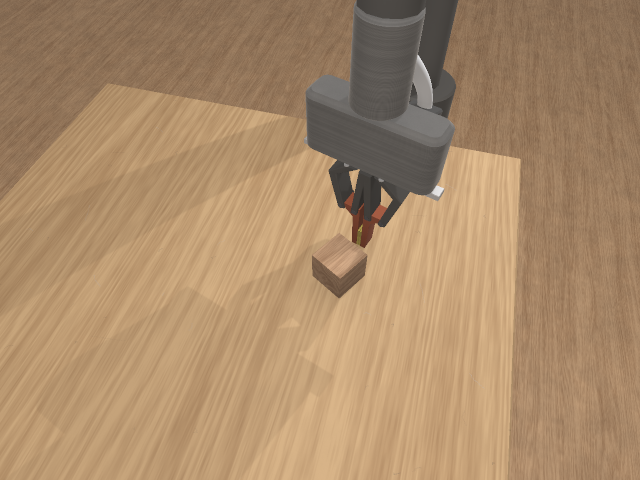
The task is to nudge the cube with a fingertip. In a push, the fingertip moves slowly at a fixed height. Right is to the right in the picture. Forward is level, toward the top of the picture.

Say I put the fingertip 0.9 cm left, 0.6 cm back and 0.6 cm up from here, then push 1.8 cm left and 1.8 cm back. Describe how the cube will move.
It slides, and turns counterclockwise by about 20° (seen from above).
